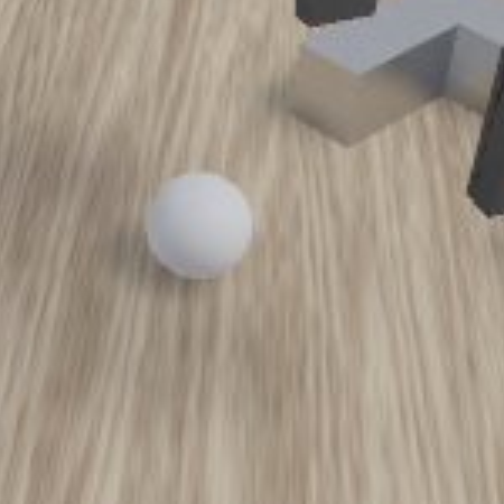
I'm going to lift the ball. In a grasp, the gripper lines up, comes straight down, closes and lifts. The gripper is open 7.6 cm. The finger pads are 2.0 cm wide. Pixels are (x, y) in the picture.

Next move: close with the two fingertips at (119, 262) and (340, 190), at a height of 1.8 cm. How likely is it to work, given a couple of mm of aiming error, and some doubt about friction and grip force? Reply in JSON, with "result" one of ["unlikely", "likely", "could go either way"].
{"result": "likely"}
